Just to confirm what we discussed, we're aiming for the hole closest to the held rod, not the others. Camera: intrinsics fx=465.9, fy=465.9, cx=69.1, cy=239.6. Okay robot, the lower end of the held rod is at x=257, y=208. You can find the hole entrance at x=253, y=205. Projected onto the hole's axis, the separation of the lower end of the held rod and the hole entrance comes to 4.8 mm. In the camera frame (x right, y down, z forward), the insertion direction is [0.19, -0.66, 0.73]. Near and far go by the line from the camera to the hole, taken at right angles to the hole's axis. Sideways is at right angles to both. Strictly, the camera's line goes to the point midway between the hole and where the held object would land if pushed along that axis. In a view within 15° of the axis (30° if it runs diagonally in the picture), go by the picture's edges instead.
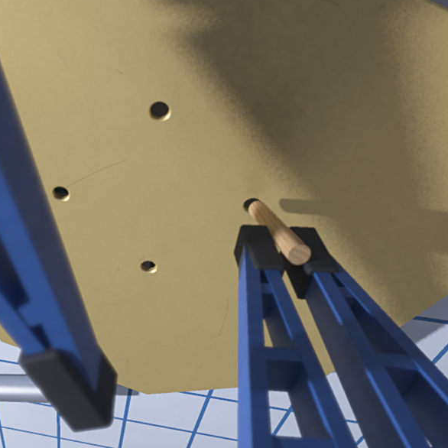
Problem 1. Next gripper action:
Tilt the held rod's rear end 13° to the left and 16° further from the camera, pivoting on its tip. Move the held rod 1.0 mm to the left and 2.4 mm further from the camera. Then slide it straight in.
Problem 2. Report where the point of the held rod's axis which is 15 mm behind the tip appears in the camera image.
x=276, y=229
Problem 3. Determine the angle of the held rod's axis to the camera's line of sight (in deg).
26
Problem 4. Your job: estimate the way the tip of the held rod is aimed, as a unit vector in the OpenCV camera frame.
[0.07, -0.39, 0.92]
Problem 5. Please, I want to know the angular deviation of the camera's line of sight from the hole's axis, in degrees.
38
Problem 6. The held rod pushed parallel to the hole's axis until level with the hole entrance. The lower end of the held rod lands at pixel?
x=255, y=198
